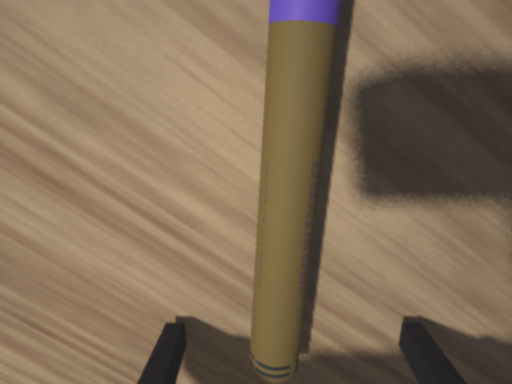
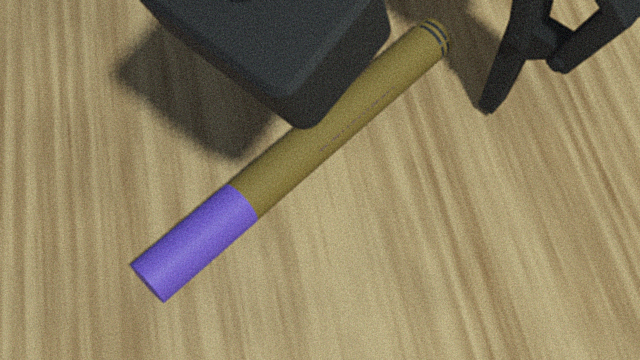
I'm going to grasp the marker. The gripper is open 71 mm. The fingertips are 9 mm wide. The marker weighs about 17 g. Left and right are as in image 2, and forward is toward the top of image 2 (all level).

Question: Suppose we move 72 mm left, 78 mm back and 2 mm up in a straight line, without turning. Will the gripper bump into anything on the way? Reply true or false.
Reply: false
